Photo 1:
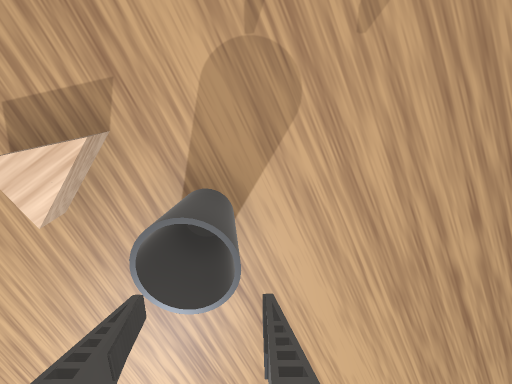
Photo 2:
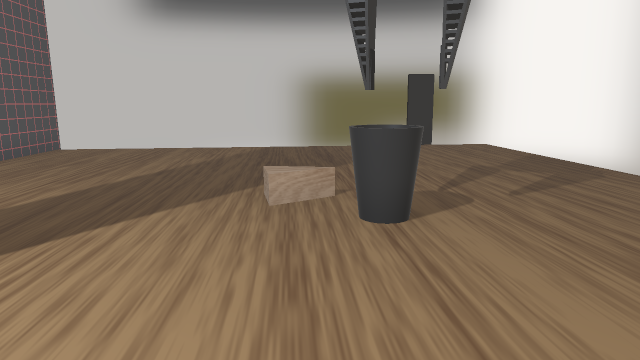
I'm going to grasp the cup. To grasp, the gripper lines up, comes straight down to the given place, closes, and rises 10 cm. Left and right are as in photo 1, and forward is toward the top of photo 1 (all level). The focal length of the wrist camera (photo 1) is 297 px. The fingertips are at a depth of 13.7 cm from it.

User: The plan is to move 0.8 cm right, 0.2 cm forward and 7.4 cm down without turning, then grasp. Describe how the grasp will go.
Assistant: It's held firmly, and lifts cleanly.

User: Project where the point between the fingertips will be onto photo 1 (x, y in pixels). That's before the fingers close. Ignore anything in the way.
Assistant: (232, 230)

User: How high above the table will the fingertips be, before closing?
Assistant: 3.5 cm

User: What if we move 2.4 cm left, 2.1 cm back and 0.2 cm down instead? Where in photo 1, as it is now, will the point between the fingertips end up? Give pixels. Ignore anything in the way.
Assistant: (157, 337)

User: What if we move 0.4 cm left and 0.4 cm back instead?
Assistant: (196, 313)

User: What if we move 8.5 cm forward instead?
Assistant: (191, 115)
